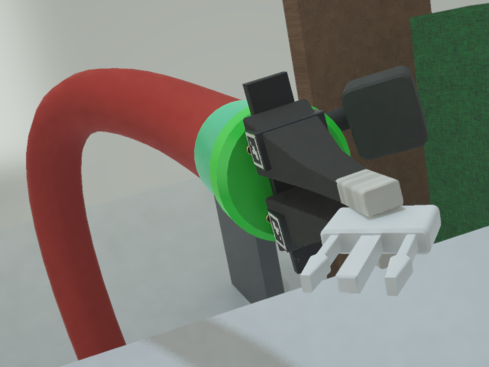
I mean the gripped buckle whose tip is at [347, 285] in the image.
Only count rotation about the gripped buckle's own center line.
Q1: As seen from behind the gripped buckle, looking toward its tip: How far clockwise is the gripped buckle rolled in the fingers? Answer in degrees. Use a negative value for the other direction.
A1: -5
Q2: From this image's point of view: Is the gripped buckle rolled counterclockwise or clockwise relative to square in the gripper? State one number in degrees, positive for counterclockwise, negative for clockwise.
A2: -5
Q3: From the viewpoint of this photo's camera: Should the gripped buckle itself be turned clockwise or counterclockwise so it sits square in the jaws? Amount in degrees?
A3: 5 degrees counterclockwise
